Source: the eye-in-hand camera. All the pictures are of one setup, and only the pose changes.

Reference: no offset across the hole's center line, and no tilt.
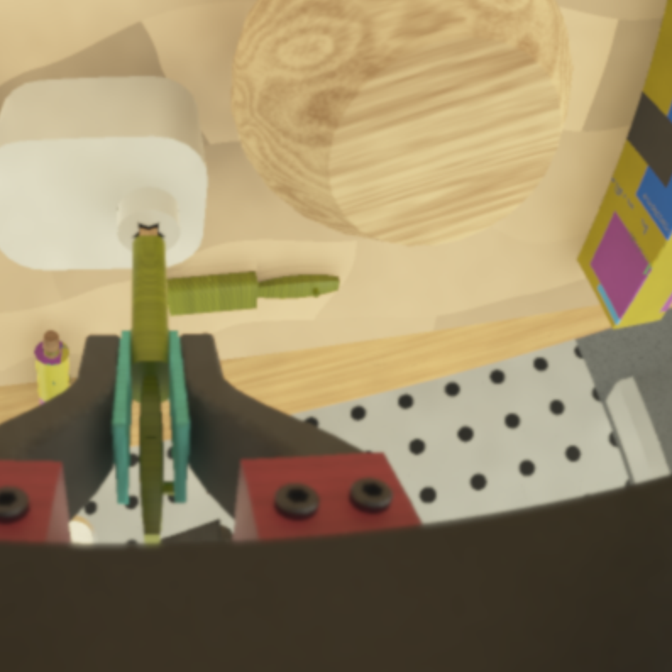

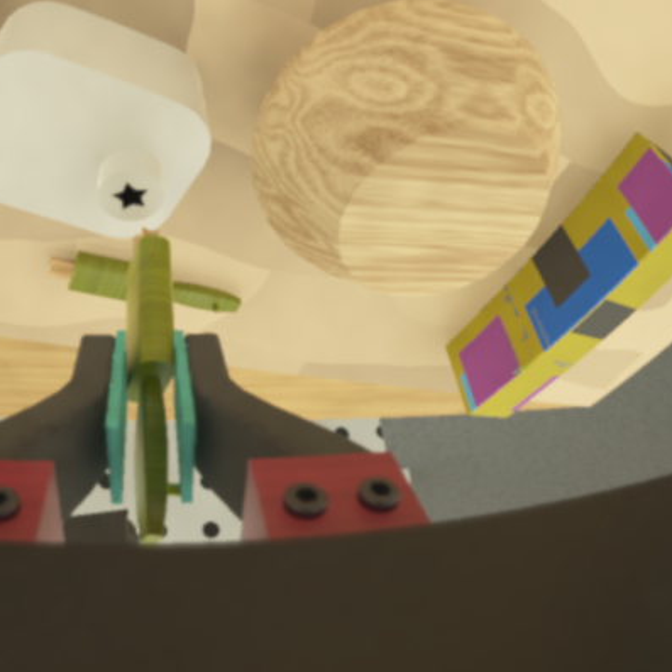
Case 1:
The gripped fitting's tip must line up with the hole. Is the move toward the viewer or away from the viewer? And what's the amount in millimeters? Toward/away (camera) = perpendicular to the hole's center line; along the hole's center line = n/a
Toward, 11 mm

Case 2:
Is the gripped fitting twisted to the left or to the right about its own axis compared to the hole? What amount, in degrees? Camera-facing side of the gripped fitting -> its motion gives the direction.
Left, 11.7°
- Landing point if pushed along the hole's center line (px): (147, 231)

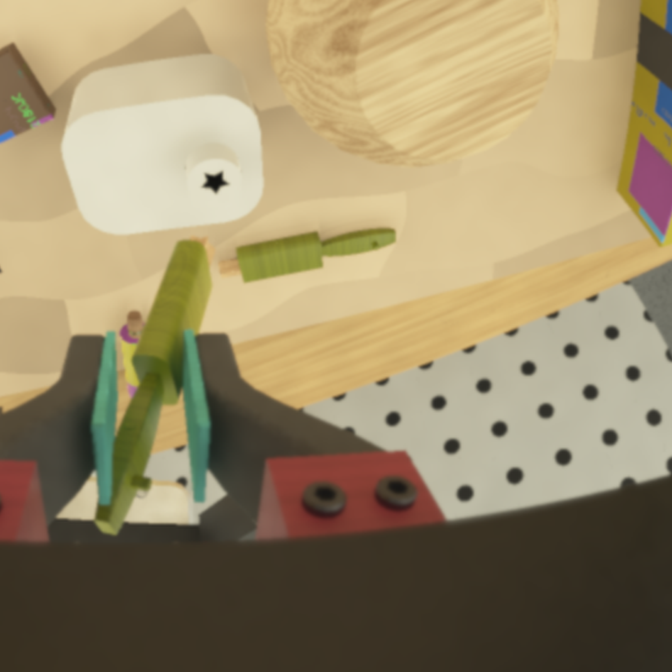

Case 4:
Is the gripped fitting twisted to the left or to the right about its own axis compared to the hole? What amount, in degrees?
Left, 2.2°
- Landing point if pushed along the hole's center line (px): (195, 183)

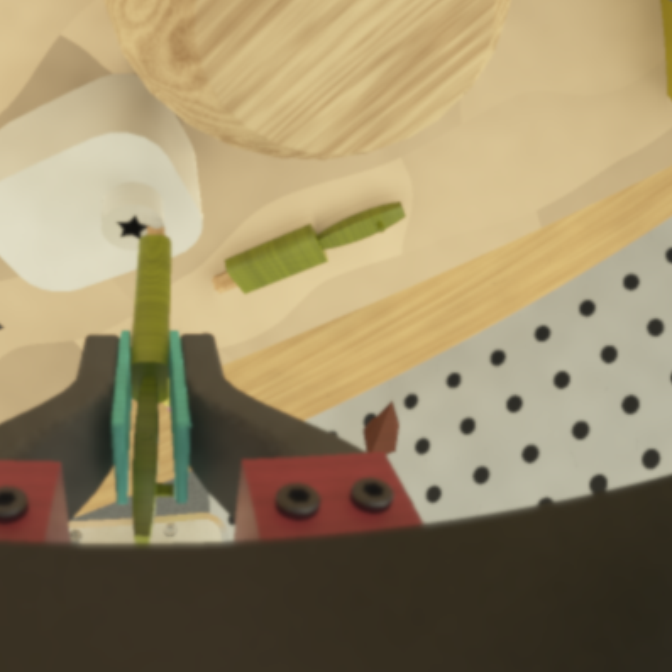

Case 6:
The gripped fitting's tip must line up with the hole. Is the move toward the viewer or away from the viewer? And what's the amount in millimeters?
0 mm

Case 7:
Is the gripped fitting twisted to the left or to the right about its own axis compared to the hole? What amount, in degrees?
Right, 25.7°
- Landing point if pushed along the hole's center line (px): (156, 229)

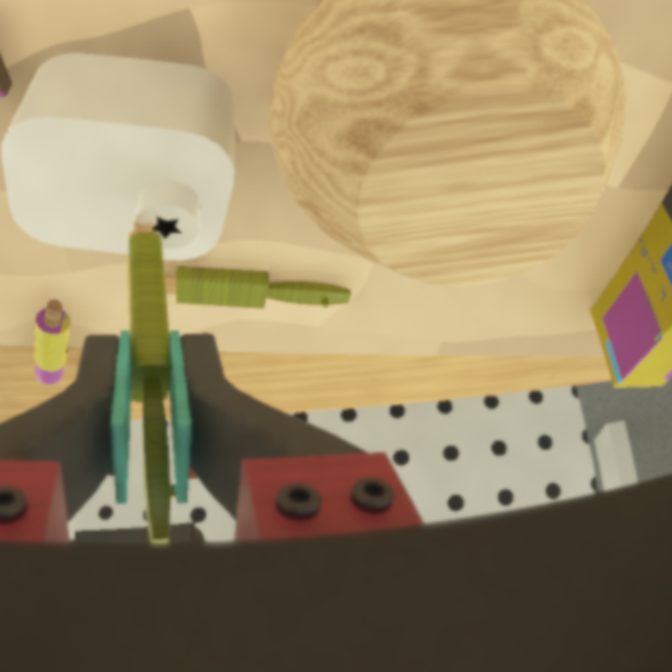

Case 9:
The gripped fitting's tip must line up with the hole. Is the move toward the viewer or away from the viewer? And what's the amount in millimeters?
Toward, 1 mm

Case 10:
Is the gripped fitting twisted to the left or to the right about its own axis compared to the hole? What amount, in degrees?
Left, 0.6°
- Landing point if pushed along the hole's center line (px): (142, 227)

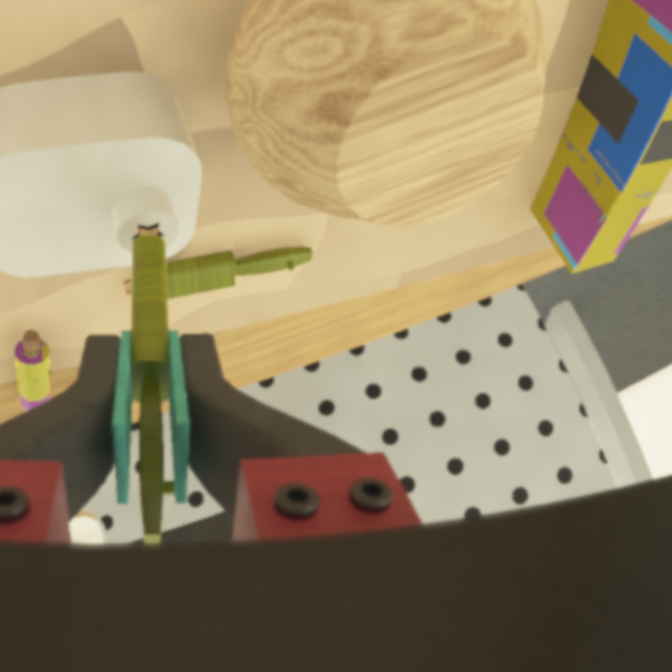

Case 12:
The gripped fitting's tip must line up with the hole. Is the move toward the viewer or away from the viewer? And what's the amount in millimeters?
0 mm

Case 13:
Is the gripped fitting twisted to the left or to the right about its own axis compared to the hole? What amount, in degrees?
Left, 1.6°
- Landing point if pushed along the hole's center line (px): (148, 234)

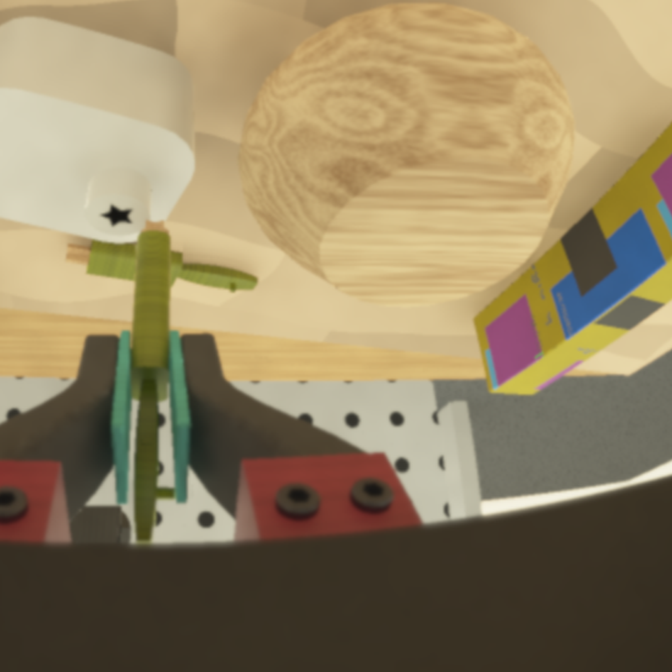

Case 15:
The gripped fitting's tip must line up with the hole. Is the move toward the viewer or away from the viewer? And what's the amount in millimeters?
Toward, 2 mm

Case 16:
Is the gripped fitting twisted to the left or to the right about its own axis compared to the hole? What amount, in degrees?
Left, 20.3°
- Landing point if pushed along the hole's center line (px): (155, 225)

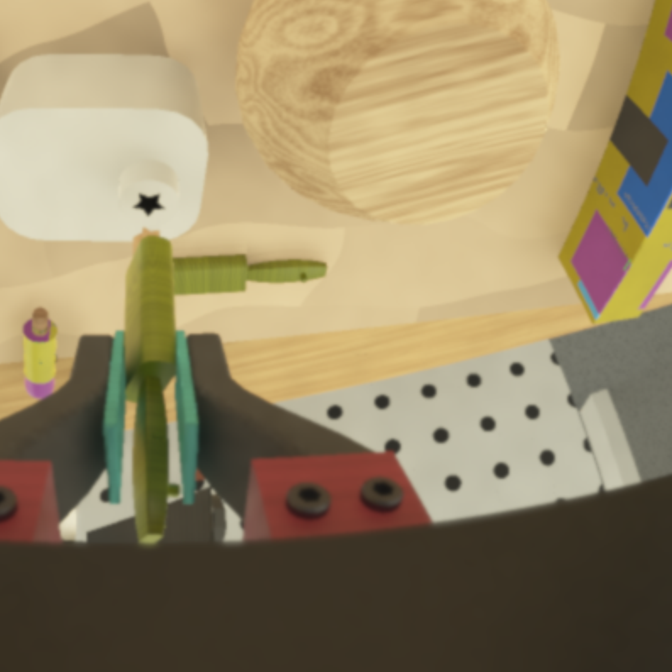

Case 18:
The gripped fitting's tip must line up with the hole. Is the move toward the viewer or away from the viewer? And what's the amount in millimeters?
Toward, 2 mm

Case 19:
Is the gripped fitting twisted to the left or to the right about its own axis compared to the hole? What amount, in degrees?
Right, 15.4°
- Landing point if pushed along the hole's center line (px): (147, 211)
